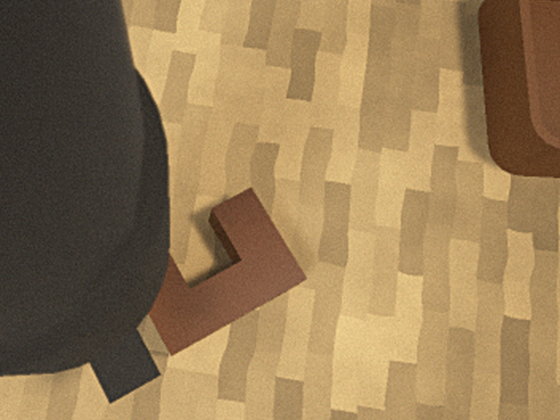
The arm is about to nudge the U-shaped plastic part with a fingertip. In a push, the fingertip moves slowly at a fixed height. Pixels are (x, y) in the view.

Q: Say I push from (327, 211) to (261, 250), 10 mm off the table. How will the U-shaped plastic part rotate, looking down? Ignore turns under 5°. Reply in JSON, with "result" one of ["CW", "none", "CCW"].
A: {"result": "none"}
